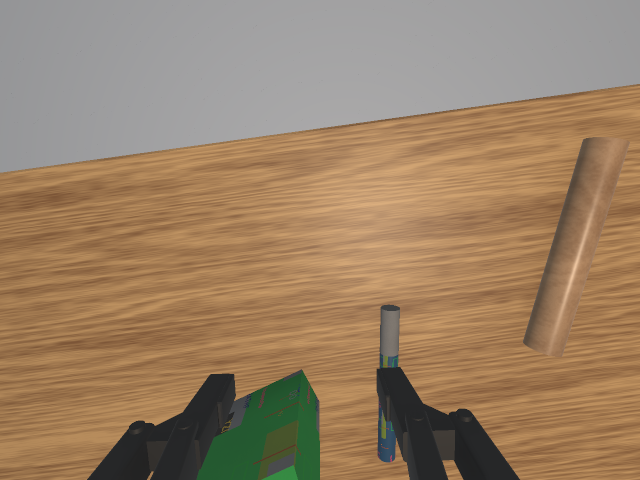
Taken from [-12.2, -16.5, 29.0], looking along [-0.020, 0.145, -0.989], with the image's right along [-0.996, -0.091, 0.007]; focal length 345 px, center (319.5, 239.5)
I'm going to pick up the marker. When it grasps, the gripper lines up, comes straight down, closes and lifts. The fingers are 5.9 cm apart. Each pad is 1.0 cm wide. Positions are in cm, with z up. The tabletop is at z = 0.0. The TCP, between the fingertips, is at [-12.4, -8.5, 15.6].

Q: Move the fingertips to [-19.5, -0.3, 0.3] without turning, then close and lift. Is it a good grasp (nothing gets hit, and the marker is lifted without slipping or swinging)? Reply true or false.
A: true

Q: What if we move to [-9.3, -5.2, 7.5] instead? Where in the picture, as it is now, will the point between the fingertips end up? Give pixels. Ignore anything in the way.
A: [259, 358]

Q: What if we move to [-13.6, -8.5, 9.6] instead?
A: [329, 327]

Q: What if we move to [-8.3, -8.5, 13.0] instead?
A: [222, 346]

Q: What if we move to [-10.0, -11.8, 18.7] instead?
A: [233, 334]

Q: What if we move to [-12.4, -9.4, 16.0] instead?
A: [307, 368]

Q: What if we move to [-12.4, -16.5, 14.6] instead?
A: [322, 191]

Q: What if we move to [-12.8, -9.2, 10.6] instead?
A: [317, 322]

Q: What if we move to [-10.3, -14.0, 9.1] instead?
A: [281, 230]
